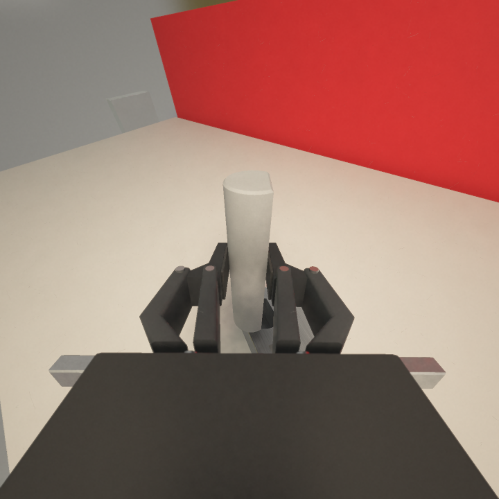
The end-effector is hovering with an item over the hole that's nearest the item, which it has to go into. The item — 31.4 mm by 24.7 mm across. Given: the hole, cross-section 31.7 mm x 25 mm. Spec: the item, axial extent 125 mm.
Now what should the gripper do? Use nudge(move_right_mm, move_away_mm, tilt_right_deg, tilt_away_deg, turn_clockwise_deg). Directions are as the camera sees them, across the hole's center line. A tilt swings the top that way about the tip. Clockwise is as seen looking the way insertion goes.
nudge(13.1, 7.9, -4, -8, -24)

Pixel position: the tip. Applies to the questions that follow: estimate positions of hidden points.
(250, 316)

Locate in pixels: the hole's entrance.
(264, 312)

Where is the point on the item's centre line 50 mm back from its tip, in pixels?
(251, 279)

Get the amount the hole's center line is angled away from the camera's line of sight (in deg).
25°

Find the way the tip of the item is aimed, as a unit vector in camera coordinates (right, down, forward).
[0.00, 0.76, 0.65]

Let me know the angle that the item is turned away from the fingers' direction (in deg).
79°

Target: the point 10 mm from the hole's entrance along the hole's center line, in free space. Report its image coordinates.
(264, 308)

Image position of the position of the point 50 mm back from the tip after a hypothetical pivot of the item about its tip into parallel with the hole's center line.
(247, 287)

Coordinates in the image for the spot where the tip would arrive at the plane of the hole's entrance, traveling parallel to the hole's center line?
(251, 321)
